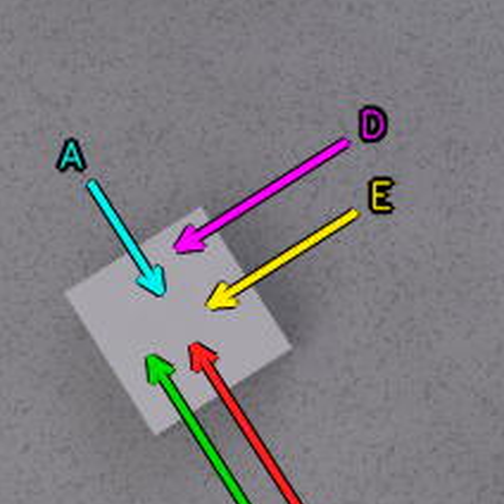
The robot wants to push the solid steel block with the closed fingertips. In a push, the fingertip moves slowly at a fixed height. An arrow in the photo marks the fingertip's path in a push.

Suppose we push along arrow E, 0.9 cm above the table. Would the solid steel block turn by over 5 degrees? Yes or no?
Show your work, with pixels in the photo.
The push goes from (354, 213) to (212, 304).
In the photo, it goes mostly left.
The center of mass is at (182, 325).
The push's line passes through the center of mass.
Pushing left, through the center of mass, slides it with almost no turn.
Answer: No
